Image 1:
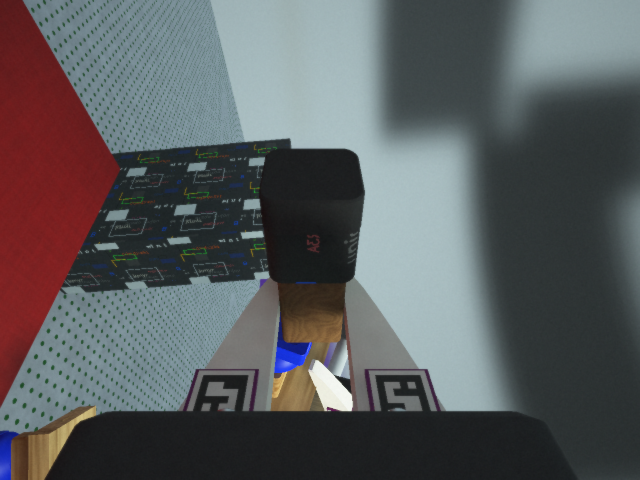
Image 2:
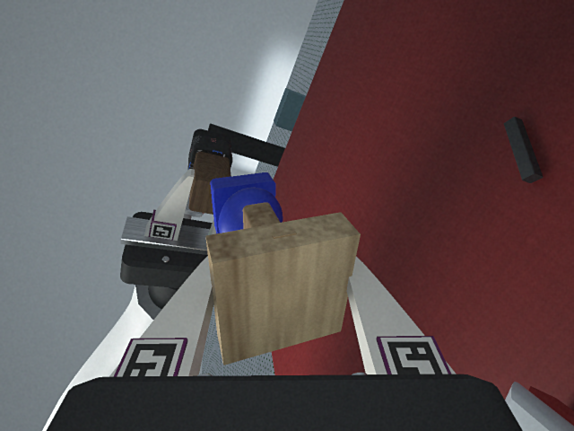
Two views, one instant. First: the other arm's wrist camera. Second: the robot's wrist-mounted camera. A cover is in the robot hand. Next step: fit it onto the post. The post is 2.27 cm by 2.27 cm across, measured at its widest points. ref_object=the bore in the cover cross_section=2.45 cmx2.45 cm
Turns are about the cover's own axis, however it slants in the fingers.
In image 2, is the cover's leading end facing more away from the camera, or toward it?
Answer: Away
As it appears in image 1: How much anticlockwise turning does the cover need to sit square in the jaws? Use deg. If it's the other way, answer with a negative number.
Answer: -2
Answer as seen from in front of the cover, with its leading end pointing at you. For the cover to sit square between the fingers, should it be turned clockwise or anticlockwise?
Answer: Clockwise
